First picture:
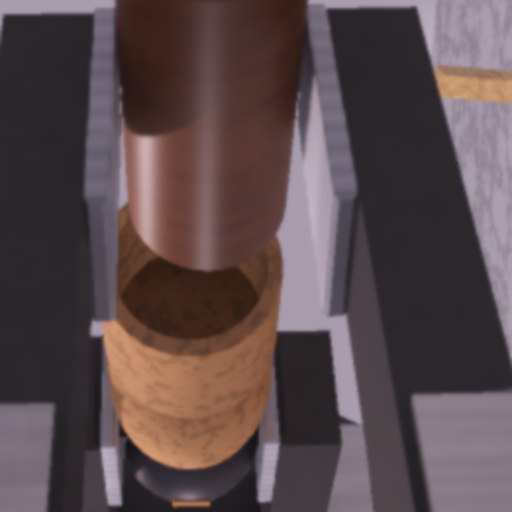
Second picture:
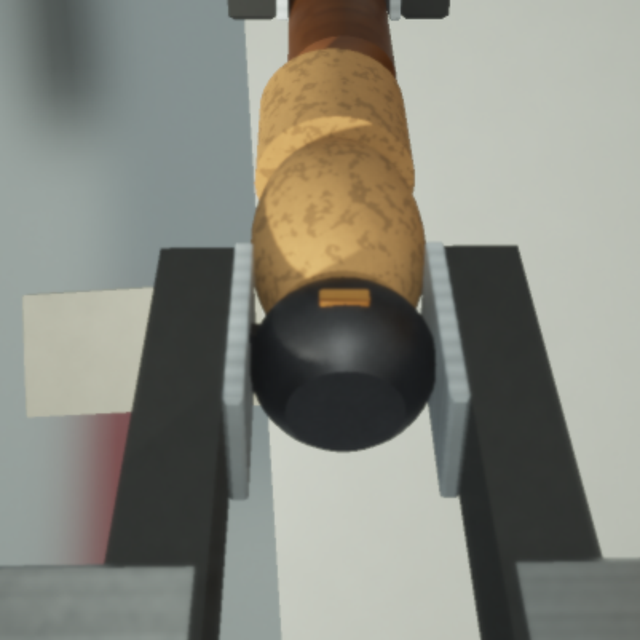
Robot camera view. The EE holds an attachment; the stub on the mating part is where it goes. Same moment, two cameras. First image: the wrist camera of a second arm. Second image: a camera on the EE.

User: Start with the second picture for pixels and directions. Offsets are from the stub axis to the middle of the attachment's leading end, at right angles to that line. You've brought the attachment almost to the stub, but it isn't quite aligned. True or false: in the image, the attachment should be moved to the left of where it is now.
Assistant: False

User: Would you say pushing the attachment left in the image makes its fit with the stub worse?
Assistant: Yes

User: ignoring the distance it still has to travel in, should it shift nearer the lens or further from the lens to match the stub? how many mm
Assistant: further from the lens, 2.8 mm
